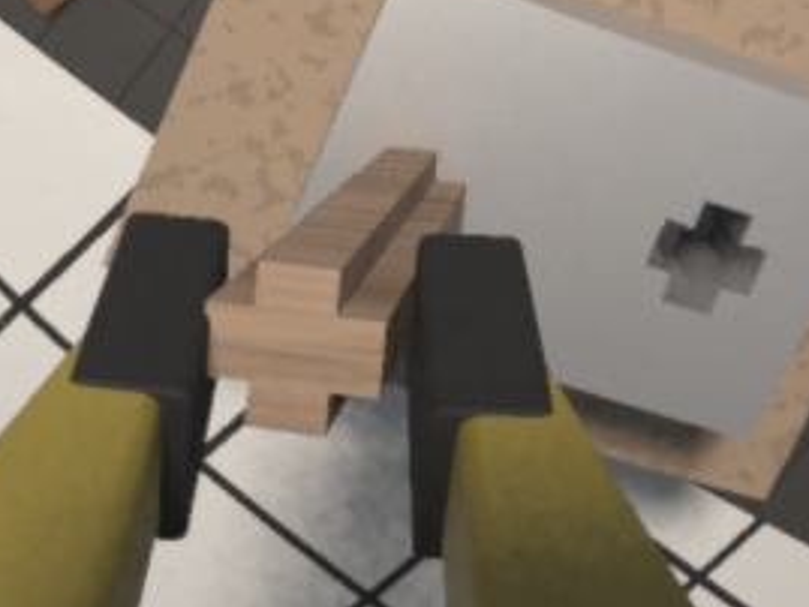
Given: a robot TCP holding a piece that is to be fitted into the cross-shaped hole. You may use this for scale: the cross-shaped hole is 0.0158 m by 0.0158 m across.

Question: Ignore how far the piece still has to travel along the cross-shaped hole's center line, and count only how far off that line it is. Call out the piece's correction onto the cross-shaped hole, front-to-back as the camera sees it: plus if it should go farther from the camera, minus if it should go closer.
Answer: +23 mm
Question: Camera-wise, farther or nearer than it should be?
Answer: Nearer
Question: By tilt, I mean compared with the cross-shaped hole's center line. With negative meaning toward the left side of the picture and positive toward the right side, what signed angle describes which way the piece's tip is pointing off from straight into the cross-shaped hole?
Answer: +5°
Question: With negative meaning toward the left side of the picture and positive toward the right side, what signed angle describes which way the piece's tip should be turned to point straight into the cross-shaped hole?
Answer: -5°
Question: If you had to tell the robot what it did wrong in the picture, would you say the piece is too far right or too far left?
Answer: I'd say it's too far left.
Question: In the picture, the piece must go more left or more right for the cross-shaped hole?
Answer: More right
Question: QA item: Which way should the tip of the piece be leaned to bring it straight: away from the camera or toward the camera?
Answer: The tip should be leaned 7° toward the camera.
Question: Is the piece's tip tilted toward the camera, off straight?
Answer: No.
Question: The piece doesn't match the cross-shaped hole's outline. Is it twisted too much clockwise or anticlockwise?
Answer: anticlockwise
